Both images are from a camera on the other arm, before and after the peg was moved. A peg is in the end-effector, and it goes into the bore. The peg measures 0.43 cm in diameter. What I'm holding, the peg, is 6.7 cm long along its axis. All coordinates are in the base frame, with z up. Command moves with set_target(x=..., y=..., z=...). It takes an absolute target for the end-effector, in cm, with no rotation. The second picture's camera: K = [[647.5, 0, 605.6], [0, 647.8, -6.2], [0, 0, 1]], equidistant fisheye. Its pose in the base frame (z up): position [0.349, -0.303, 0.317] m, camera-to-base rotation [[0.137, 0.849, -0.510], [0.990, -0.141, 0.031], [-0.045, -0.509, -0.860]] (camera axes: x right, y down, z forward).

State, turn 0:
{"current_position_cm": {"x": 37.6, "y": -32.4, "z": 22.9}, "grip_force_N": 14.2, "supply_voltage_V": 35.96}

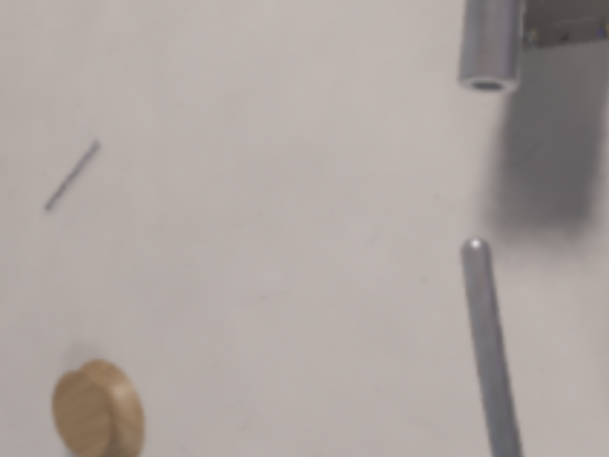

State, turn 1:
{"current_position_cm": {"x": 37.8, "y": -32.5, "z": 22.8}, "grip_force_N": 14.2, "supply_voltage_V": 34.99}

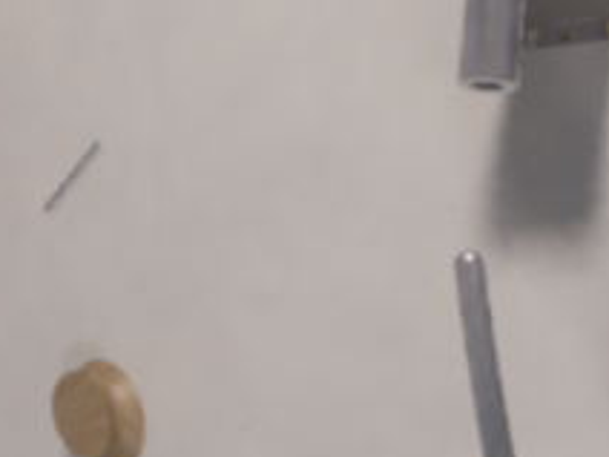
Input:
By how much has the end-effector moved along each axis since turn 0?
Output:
{"x": 0.2, "y": -0.1, "z": -0.1}
